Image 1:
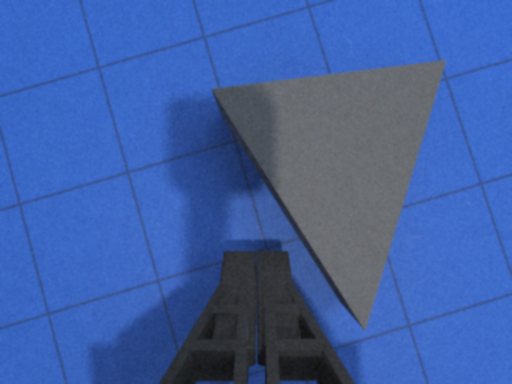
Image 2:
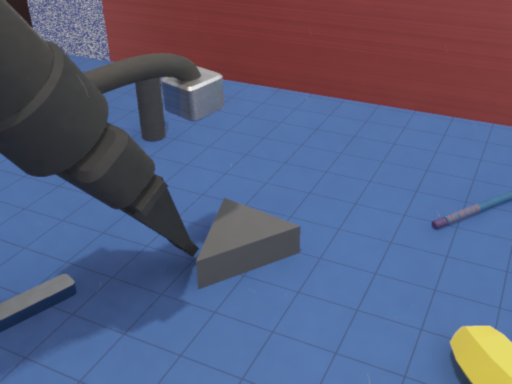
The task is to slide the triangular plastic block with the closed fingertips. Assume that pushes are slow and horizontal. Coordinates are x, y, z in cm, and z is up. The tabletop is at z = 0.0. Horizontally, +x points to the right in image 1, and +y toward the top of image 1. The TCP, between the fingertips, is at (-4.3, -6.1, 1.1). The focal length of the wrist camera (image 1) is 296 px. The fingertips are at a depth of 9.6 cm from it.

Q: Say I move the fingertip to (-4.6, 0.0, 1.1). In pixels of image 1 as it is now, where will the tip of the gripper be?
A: (248, 76)

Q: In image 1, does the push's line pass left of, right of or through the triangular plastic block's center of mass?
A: Left of it

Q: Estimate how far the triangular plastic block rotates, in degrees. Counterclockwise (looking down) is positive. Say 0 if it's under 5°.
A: -23
